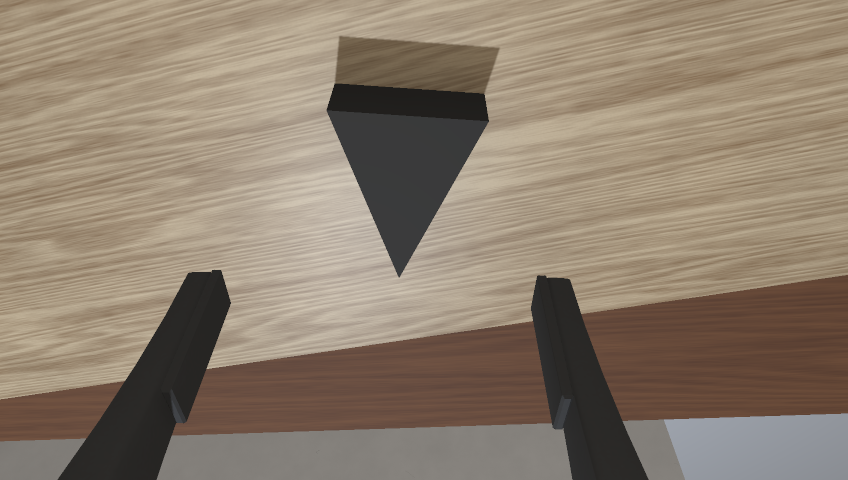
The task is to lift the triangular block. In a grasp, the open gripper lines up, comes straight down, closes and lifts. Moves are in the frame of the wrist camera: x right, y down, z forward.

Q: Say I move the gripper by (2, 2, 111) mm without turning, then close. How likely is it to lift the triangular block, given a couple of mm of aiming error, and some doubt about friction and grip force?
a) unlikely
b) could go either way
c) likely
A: b

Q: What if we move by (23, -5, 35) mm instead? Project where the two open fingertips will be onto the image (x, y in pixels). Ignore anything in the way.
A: (344, 260) and (587, 264)

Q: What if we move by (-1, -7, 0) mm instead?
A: (222, 255) and (529, 260)

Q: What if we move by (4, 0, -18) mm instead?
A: (218, 293) and (572, 299)

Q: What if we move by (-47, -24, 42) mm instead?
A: (122, 197) and (355, 200)
